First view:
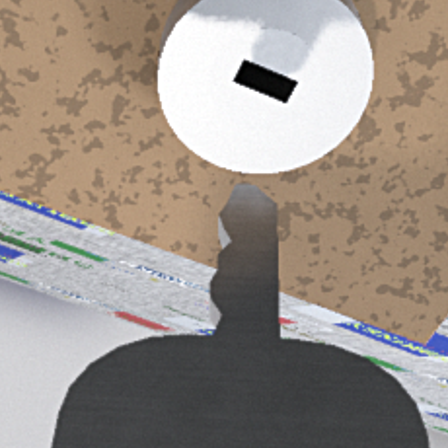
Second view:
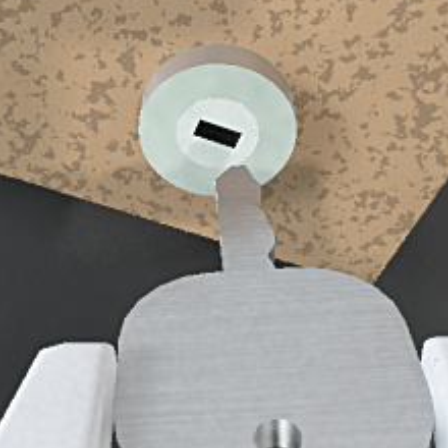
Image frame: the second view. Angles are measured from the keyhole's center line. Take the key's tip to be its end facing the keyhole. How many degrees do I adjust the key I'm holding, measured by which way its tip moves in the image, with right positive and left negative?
3°
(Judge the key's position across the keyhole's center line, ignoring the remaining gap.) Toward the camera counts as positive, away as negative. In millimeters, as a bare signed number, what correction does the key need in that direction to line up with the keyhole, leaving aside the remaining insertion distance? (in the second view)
-4.4
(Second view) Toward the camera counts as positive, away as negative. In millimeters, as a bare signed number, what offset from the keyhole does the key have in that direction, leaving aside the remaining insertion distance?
4.4
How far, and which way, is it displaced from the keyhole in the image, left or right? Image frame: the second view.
2.8 mm right
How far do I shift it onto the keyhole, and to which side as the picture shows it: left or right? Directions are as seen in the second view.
2.8 mm to the left
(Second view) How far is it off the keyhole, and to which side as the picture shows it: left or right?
2.8 mm to the right
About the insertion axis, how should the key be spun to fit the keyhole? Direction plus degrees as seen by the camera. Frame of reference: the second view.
CW 24°
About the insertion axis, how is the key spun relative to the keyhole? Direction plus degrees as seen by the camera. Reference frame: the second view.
CCW 24°
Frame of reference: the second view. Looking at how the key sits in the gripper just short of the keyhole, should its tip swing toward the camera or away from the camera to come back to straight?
Its tip should swing 4° toward the camera.
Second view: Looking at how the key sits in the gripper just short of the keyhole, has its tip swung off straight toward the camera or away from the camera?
Its tip has swung 4° away from the camera.
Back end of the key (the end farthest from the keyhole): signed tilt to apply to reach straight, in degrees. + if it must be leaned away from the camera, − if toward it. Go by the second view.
4°
